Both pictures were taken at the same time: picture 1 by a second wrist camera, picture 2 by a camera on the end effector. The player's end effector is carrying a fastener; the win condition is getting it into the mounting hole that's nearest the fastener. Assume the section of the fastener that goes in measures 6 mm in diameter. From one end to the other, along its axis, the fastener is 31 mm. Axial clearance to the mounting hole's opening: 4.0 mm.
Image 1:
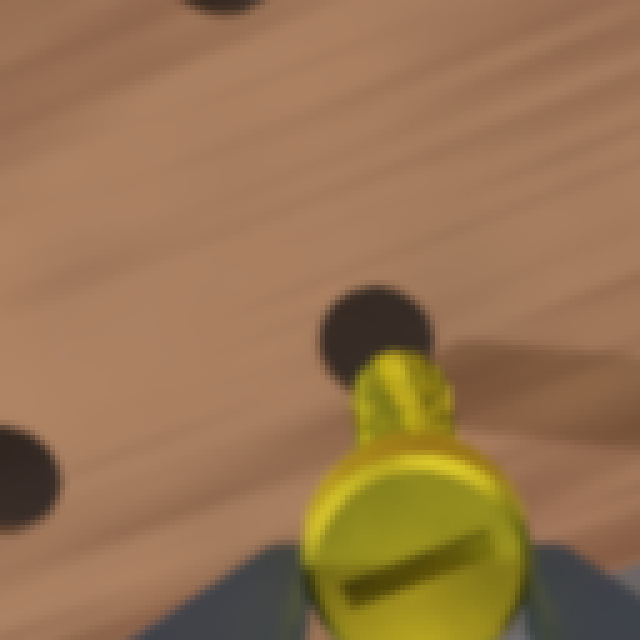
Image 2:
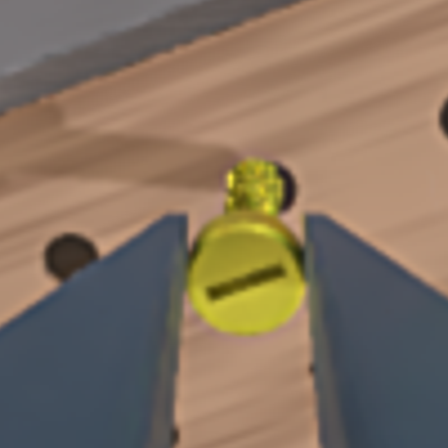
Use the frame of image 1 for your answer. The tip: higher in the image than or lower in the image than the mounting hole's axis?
lower
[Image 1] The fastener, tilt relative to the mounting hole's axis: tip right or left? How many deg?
2° left
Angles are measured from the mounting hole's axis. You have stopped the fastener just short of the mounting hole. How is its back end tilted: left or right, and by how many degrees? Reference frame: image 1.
Right, 2°
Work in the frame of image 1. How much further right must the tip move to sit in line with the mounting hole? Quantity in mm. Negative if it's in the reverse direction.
-2
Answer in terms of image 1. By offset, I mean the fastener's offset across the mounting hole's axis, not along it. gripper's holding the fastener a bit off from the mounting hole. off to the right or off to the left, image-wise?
to the right
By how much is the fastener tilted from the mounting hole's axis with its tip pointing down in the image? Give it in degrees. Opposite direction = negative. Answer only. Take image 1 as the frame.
0
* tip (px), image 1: (401, 396)
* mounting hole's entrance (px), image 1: (376, 342)
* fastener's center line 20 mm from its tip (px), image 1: (411, 500)
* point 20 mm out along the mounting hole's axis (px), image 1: (370, 436)
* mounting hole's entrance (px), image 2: (267, 190)
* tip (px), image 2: (254, 182)
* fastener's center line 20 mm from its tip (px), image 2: (248, 242)
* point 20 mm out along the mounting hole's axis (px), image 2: (270, 250)
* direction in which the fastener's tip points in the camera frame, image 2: [0.03, -0.34, 0.94]
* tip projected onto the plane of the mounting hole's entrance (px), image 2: (253, 171)
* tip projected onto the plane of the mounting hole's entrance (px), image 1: (401, 378)
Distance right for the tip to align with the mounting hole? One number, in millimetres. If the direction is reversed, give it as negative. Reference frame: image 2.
1
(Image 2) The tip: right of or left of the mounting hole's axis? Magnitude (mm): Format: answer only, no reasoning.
1 mm left
